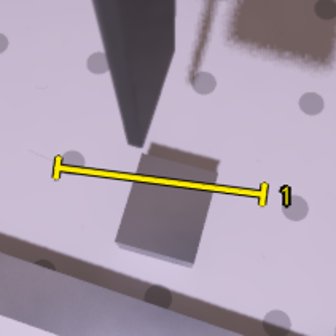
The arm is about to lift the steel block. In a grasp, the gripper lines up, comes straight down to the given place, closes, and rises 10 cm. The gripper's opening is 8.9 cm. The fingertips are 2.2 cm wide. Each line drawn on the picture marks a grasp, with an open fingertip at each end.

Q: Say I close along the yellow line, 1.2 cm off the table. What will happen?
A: It's held firmly, and lifts cleanly.
